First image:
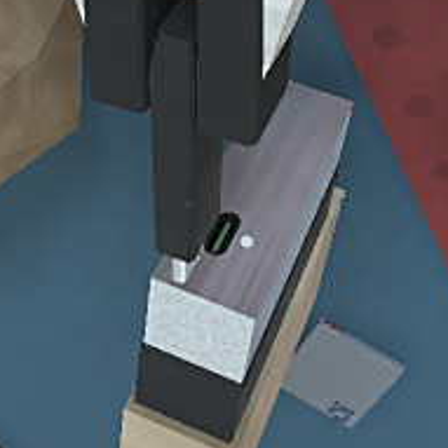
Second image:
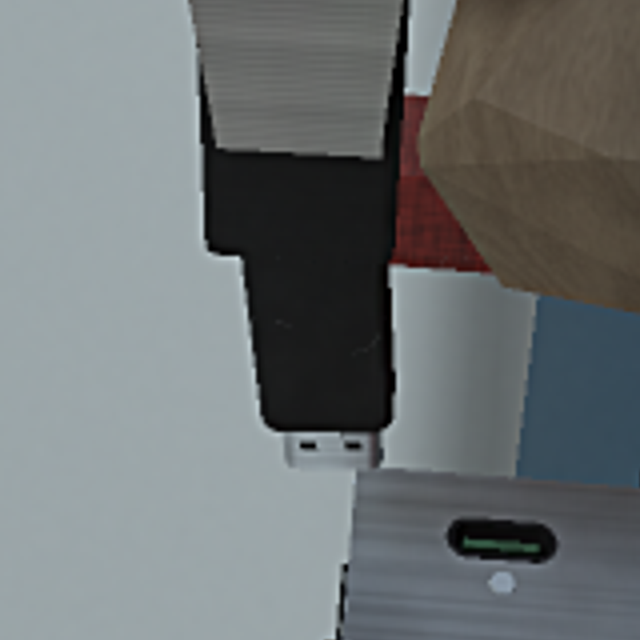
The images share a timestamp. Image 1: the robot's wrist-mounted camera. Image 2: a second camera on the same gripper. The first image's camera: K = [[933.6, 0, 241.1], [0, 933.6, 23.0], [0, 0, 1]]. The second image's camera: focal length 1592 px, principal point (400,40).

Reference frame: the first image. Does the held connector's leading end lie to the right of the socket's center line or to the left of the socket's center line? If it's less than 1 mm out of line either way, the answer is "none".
Left

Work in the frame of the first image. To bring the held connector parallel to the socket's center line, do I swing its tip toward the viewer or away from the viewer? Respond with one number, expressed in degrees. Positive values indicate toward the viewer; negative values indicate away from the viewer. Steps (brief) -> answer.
If it were straight, the held connector would be seen about 40° from end-on
It's seen about 35° from end-on
Its rear end leans 40 - 35 = 5° toward the viewer, so its tip points away from the viewer
Answer: 5

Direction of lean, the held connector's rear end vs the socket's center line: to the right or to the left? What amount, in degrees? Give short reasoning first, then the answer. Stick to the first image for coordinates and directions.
Tip at (188,260)
30 mm back along its center line: (188,115)
If it were straight, that would be at (209,104)
The difference has a component of 19.0 px to the left
At about 8.03 px/mm, that's 19.0 / 8.03 = 2.4 mm
Its rear end leans asin(2.4 / 30) = 5° that way, so its tip points to the right
Answer: 5 deg left

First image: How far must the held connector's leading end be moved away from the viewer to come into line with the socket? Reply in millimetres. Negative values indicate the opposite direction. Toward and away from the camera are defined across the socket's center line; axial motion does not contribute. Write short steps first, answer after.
The first image: tip at (188,260), socket at (222,233)
The second image: tip at (334,459), socket at (502,540)
Let g be the gap along the axis, d the offset away from the first image's camera, and s the offset to the right in the first image
s ≈ -4.5 mm
In the first image it looks -4.6 mm out along the axis: 0.66 g + 0.75 d + 0.02 s = -4.6
In the second image it looks -15.0 mm across the axis (right is positive): 0.9 d + 0.44 s = -15.0
Solving: g = 9.6 mm, d = -14.5 mm
Answer: 14.5
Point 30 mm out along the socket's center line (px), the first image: (245,93)
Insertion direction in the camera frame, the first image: [-0.12, 0.80, 0.58]
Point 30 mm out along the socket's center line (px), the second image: (546,320)
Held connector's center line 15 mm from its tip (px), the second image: (323,337)
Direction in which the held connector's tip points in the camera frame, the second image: [0.03, 0.79, 0.61]
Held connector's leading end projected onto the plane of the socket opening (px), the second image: (329,522)
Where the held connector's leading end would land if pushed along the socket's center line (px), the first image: (182,301)
